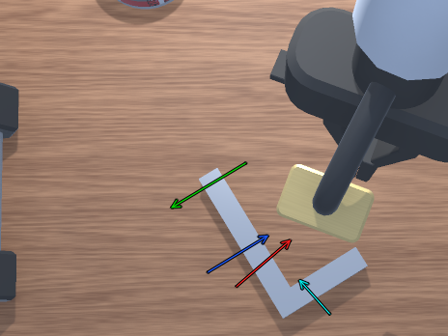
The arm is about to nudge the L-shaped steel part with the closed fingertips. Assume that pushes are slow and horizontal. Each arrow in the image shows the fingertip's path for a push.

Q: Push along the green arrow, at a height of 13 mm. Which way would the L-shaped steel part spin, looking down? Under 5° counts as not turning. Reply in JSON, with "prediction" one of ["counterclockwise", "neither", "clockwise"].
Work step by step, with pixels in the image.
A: The push goes from (245, 163) to (172, 207).
In the image, it goes mostly left.
The center of mass is at (275, 253).
The push's line passes above the center of mass.
Pushing left, above the center of mass, turns it counterclockwise.
Answer: {"prediction": "counterclockwise"}
